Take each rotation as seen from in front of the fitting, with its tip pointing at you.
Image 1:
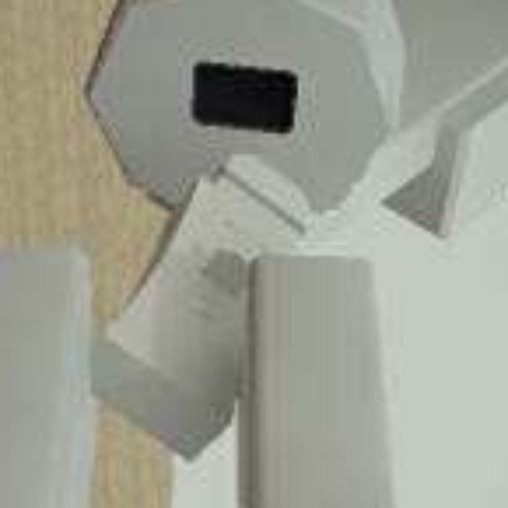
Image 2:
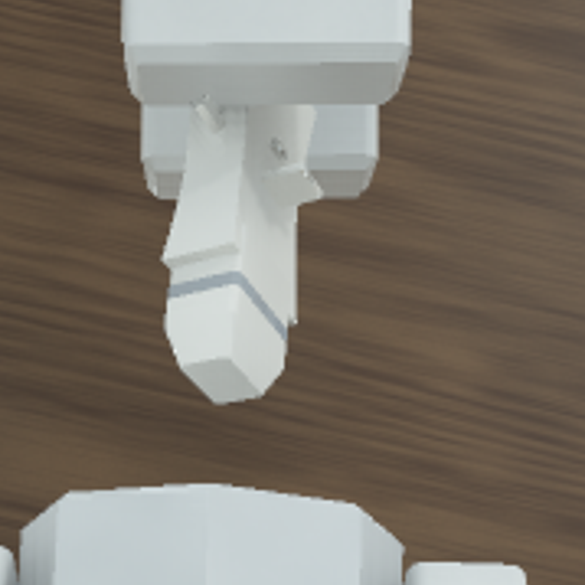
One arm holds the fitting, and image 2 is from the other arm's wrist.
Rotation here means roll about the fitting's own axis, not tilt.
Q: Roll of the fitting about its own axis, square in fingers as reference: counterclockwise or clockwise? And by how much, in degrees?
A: Counterclockwise, 30°

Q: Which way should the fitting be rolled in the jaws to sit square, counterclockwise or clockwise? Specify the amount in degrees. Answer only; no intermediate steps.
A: Clockwise, 30°
